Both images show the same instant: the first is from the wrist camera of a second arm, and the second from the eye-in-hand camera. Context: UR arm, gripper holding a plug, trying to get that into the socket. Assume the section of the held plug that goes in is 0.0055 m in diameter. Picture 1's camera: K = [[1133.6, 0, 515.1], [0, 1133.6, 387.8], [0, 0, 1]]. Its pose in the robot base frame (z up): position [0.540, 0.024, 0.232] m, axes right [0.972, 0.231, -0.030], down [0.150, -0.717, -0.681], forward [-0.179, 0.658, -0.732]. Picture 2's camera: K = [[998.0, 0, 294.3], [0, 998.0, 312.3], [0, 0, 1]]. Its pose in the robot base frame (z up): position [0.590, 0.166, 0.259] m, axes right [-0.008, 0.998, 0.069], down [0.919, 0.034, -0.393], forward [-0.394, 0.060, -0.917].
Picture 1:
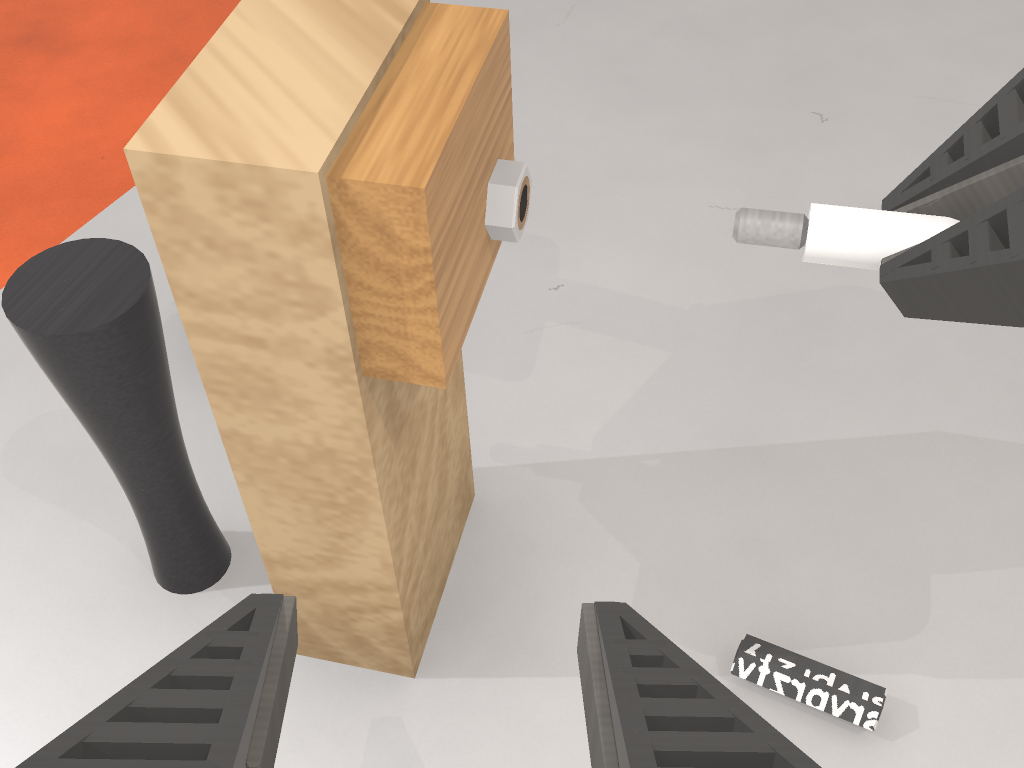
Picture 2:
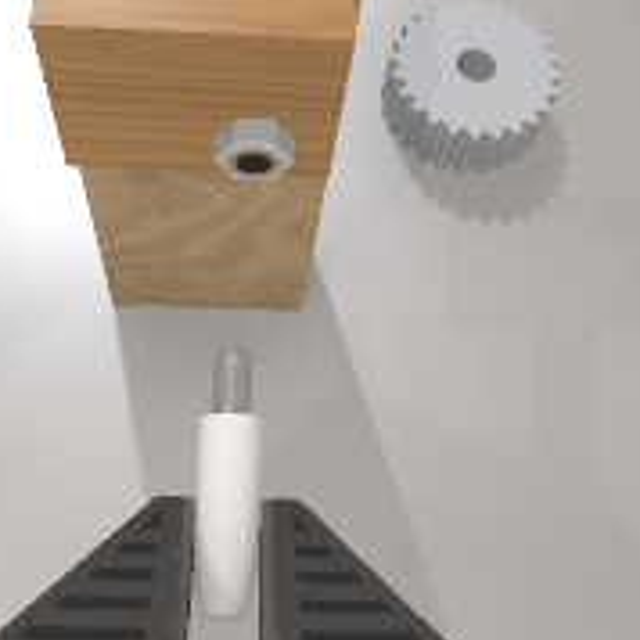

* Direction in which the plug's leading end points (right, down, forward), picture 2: [0.01, -0.91, 0.41]
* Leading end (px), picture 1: (734, 224)
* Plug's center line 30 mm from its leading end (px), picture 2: (226, 556)
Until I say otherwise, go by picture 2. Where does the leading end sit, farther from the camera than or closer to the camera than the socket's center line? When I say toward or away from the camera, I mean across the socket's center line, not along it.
Closer
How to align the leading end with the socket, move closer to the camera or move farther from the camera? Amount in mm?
Farther, 3 mm
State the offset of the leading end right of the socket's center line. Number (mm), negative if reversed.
-2
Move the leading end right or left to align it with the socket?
Right
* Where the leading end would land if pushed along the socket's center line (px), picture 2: (240, 154)
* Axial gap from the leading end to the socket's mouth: 34 mm
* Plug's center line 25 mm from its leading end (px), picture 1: (901, 242)
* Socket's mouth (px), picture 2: (253, 163)
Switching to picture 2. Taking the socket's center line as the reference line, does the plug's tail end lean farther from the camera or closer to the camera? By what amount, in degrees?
Closer, 1 degree
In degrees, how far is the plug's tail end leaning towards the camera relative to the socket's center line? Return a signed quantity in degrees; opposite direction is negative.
1
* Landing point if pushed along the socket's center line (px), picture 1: (519, 198)
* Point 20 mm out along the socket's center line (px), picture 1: (645, 218)
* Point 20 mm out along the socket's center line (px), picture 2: (250, 273)
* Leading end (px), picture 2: (233, 351)
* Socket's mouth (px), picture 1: (523, 203)
